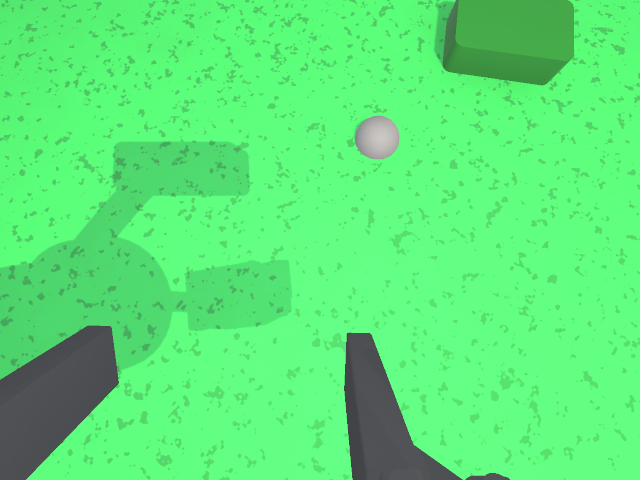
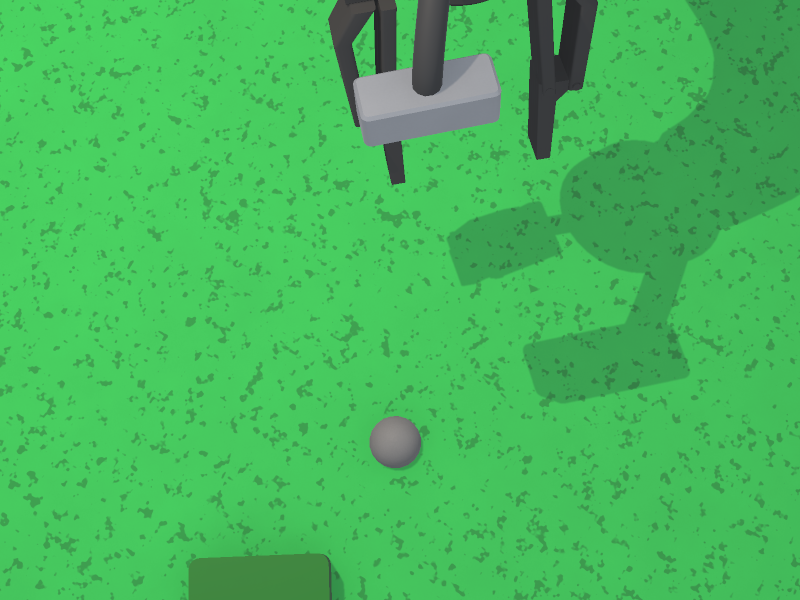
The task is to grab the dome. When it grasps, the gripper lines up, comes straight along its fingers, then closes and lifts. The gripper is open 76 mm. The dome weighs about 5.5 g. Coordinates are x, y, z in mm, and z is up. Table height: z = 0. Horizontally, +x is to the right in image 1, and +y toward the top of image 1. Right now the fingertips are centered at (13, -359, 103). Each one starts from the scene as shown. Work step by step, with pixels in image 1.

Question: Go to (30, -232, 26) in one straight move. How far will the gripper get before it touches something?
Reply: Path of the gripper's tip: (230, 359) to (301, 135)
Height above the table: 103 mm to 26 mm
Nothing is in the way.
Answer: All the way

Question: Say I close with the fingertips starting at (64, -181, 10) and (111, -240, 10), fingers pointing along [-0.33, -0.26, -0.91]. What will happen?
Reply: Open fingertips: (348, 85) and (418, 159)
Their height above the table: 10 mm
Way in: clear.
The fingers overlap it by 4 mm from their tips.
They meet a corner or a slope.
That's too steep for friction to hold.
Answer: It slips out of the fingers as they lift.

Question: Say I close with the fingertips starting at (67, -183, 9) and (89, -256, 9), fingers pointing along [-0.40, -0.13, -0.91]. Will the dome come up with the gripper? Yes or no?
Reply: Open fingertips: (352, 89) and (388, 180)
Their height above the table: 9 mm
Way in: clear.
The fingers overlap it by 11 mm from their tips.
Width at the pads: 30 mm
Once gripped, the pads press on it about 20° from head-on.
Weight: about 5.5 g
Center of mass: (378, 134)
The pads can hold that.
Answer: Yes
